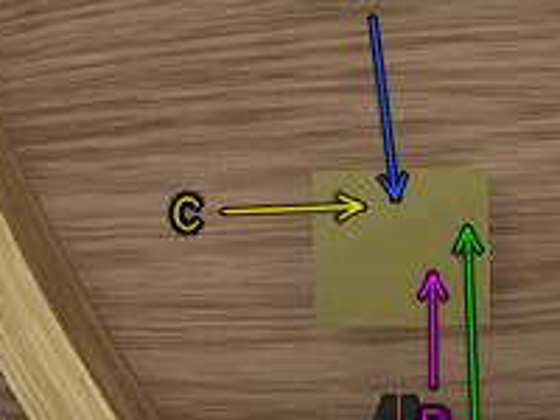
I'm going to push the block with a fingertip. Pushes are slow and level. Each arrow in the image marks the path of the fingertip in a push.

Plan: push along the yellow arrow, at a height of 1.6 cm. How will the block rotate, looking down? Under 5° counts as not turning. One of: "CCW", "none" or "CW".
CW
